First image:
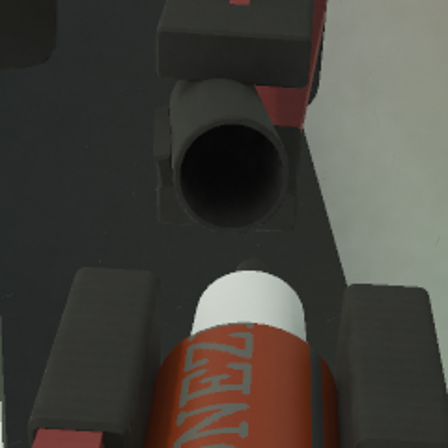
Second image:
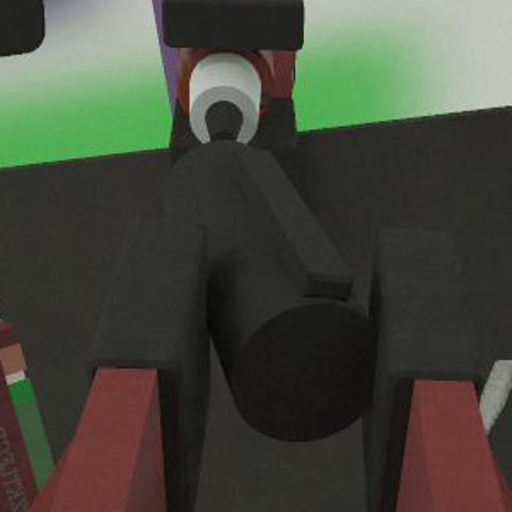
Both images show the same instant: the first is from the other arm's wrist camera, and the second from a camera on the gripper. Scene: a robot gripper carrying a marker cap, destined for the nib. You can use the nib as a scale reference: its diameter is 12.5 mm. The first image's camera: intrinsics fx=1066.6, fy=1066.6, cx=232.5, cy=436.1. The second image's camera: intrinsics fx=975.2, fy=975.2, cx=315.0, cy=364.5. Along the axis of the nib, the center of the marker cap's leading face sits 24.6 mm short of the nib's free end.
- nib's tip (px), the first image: [252, 273]
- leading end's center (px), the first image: [231, 177]
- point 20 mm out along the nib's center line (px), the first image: [257, 193]
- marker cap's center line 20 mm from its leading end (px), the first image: [223, 143]
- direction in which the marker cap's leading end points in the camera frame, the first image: [0.06, 0.46, -0.89]
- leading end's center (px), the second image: [220, 194]
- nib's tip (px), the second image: [223, 142]
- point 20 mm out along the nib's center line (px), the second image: [220, 201]
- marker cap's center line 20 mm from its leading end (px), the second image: [251, 256]
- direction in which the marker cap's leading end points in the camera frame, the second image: [-0.26, -0.51, 0.82]
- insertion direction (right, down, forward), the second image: [-0.06, -0.60, 0.80]
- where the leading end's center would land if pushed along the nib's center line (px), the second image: [224, 121]
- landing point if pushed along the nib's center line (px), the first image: [221, 273]

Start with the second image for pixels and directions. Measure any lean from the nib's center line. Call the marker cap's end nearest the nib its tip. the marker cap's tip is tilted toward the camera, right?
no

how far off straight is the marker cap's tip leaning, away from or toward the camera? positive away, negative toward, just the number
+6°

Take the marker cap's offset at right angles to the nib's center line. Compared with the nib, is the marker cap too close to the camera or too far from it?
Too close

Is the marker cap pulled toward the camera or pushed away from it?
pulled

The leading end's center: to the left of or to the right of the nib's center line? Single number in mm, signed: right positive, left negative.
0

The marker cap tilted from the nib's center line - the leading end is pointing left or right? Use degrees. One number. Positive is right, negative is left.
-11

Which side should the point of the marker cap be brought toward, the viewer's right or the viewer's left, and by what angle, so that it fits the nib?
The viewer's right, 11°

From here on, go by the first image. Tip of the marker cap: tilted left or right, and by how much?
Right by 5°

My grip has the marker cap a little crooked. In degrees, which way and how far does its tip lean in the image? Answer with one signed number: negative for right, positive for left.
-5°
